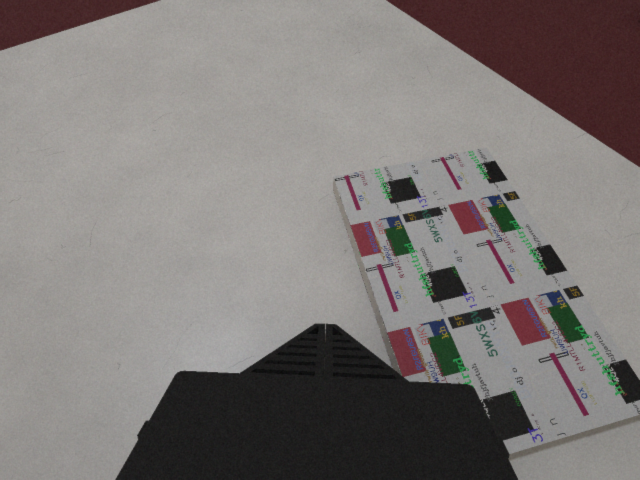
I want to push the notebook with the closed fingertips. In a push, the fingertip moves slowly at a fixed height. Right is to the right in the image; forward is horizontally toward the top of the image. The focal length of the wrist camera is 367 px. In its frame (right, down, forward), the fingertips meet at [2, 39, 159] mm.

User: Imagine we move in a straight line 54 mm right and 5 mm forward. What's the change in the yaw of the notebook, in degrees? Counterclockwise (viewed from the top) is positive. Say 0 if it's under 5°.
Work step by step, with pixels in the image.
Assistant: The push goes from [325, 331] to [448, 319].
In the image, it goes mostly right.
The center of mass is at [463, 277].
The push's line passes below the center of mass.
Pushing right, below the center of mass, turns it counterclockwise.
Answer: 20

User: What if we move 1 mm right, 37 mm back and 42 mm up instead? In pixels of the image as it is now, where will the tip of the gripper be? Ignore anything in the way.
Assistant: [331, 416]
